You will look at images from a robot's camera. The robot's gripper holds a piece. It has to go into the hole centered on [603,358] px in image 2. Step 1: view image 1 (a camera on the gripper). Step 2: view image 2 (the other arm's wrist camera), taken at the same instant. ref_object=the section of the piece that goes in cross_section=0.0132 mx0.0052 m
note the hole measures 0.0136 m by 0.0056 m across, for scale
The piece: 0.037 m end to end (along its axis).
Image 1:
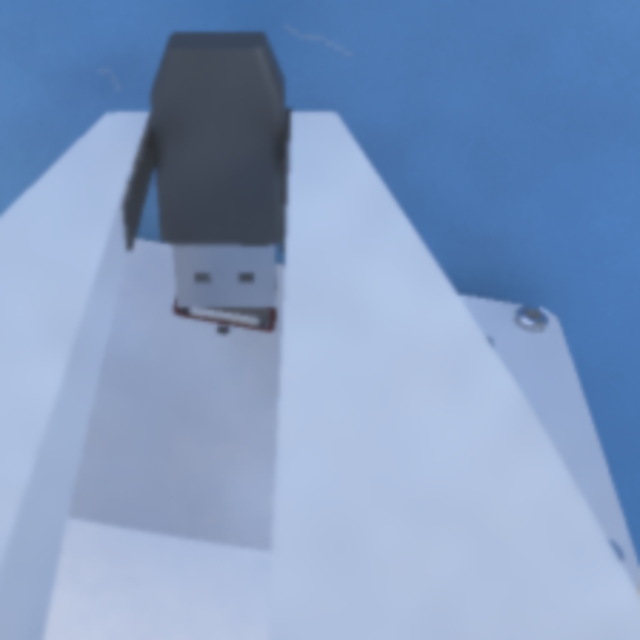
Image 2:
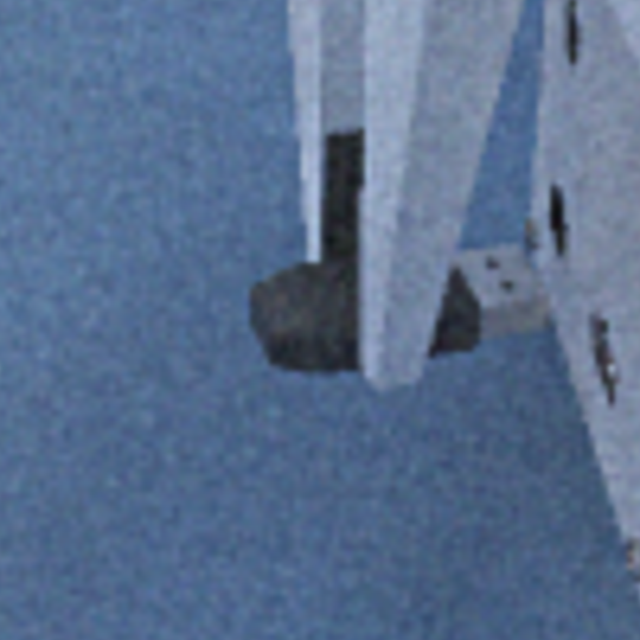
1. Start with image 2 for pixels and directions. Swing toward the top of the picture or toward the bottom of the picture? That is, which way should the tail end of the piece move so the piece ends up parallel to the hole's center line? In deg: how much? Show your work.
Tip at (532, 285)
30 mm back along its center line: (315, 318)
If it were straight, that would be at (307, 299)
The difference has a component of 19.7 px toward the bottom of the picture
At about 7.65 px/mm, that's 19.7 / 7.65 = 2.6 mm
Its tail end leans asin(2.6 / 30) = 5° that way, so its tip points toward the top of the picture
Answer: Up, 5°

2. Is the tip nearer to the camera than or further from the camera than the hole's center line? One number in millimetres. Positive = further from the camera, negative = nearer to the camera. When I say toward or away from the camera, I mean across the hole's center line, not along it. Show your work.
Image 2: tip at (532, 285), hole at (603, 358)
Image 1: tip at (227, 297), hole at (225, 310)
Let g be the gap along the axis, d the offset away from image 2's camera, and s the offset downward in image 2
s ≈ -11.0 mm
In image 2 it looks 9.0 mm out along the axis: 0.98 g + 0.21 d = 9.0
In image 1 it looks -0.1 mm across the axis (right is positive): 0.78 d - 0.63 s = -0.1
Solving: g = 11.1 mm, d = -9.0 mm
Answer: -9.0

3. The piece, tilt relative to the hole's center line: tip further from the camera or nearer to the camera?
Further
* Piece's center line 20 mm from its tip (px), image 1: (221, 165)
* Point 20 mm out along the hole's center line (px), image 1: (247, 193)
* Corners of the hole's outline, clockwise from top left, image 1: (182, 293), (270, 308), (269, 328), (179, 312)
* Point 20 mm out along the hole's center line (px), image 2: (463, 369)
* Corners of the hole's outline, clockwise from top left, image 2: (595, 315), (615, 372), (612, 403), (592, 346)
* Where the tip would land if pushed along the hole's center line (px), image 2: (612, 280)
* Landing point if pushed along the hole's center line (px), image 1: (214, 363)

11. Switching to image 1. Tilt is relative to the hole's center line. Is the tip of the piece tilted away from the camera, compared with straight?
Yes

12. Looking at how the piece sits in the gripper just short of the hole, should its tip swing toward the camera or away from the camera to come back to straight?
Its tip should swing 3° toward the camera.
